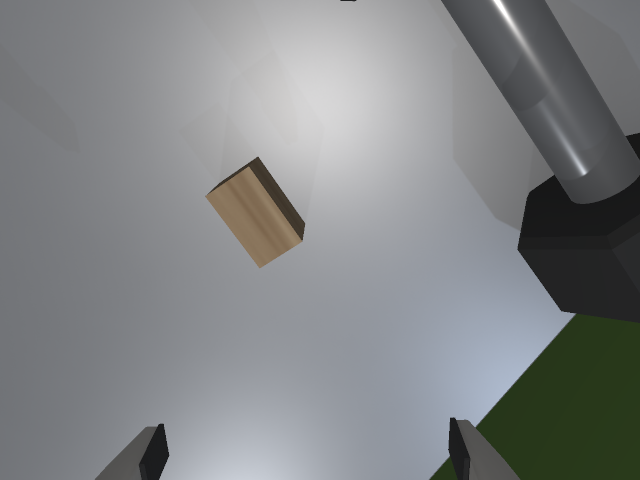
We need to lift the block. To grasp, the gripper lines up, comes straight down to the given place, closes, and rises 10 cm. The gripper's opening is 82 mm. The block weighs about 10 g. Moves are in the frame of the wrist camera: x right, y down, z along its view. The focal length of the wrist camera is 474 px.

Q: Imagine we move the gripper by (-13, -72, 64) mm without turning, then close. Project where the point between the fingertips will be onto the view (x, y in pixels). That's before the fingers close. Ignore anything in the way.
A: (279, 204)

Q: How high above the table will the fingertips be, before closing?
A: 3 mm

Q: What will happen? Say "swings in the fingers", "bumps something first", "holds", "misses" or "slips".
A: holds

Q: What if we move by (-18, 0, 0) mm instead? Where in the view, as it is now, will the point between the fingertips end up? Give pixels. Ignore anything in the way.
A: (245, 436)

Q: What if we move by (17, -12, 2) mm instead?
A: (363, 393)

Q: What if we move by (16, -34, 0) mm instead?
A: (361, 319)

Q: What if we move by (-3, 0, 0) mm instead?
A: (297, 436)

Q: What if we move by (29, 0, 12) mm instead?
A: (398, 421)

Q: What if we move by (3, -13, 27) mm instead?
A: (318, 365)

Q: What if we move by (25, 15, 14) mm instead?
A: (387, 464)

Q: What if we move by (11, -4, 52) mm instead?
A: (337, 372)
